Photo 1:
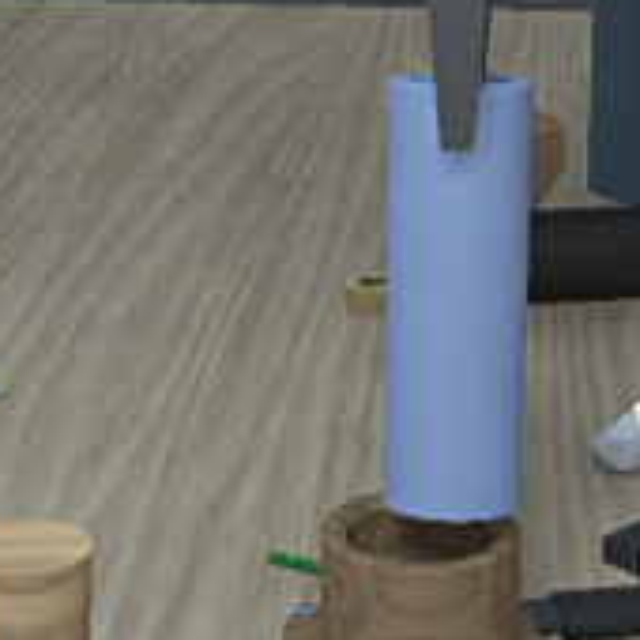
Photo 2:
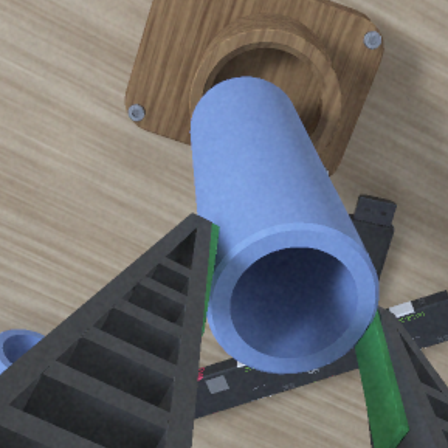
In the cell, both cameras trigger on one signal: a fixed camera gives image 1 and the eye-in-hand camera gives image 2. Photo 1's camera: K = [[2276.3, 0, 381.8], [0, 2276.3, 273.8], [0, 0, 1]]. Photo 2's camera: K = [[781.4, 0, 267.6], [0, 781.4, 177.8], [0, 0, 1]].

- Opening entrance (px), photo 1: (420, 527)
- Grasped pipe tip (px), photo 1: (452, 500)
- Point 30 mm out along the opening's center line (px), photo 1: (422, 398)
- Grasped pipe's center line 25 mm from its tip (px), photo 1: (454, 387)
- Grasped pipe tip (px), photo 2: (244, 129)
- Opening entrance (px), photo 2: (265, 105)
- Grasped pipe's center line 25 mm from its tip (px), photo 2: (254, 162)
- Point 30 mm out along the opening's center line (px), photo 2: (265, 135)
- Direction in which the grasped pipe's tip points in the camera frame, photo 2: [-0.12, -0.39, 0.91]
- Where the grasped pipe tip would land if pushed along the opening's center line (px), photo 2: (245, 122)
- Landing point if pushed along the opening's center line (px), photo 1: (451, 534)
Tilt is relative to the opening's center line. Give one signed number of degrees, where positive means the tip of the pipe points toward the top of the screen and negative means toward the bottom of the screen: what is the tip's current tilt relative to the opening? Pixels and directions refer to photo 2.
3
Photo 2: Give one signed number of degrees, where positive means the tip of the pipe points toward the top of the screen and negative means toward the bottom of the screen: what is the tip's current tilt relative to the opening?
3
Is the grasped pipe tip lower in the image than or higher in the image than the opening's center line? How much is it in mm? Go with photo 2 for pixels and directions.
4.8 mm lower
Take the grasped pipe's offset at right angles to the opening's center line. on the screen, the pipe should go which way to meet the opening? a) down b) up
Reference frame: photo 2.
b
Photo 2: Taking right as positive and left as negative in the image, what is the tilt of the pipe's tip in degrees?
-7°
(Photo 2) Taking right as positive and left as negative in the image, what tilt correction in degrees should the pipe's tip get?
7°
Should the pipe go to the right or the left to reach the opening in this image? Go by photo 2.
The right
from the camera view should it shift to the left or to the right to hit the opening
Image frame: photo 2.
to the right
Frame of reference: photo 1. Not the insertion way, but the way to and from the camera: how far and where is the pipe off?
3.1 mm too close to the camera
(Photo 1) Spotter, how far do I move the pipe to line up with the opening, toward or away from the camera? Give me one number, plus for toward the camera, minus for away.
-3.1 mm
